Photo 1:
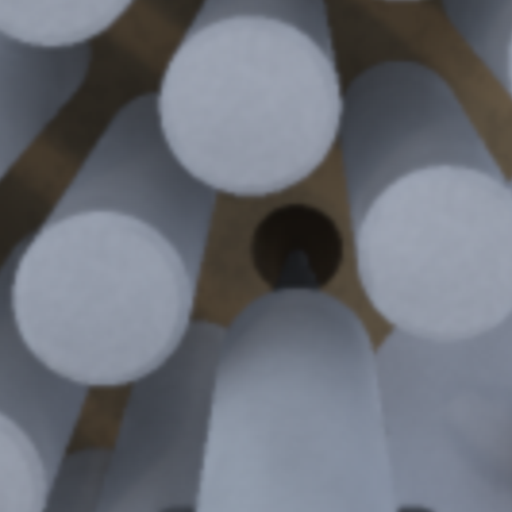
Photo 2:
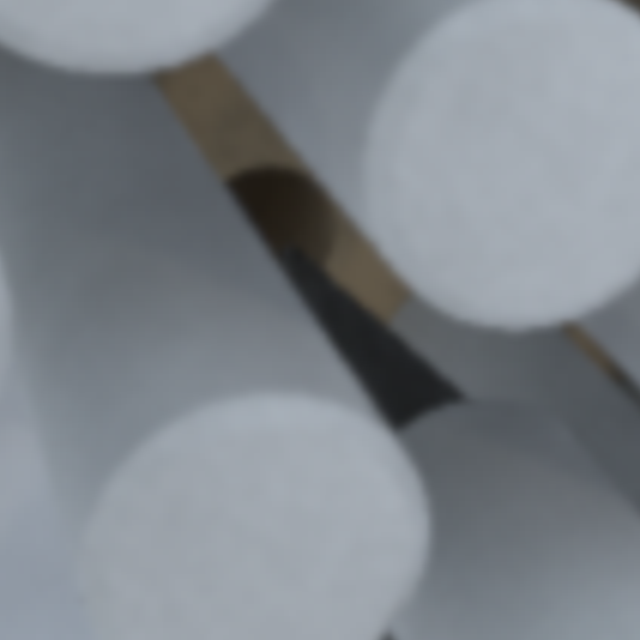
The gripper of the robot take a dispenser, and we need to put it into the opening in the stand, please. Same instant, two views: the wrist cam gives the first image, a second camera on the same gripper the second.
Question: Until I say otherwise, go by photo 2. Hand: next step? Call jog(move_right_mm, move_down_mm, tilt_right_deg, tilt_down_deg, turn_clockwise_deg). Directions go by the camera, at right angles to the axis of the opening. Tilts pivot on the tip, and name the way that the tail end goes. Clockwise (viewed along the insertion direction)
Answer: jog(-0.4, 0.0, 0, 0, 0)
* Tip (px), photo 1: [296, 257]
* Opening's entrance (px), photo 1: [296, 249]
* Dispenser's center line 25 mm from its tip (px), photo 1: [296, 308]
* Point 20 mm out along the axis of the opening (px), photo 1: [296, 287]
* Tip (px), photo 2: [291, 256]
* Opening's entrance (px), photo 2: [268, 232]
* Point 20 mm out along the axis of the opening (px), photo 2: [328, 318]
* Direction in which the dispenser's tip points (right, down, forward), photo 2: [-0.42, -0.39, 0.82]
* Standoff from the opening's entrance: 6 mm
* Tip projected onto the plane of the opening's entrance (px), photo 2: [273, 231]
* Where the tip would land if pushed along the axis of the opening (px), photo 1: [296, 246]
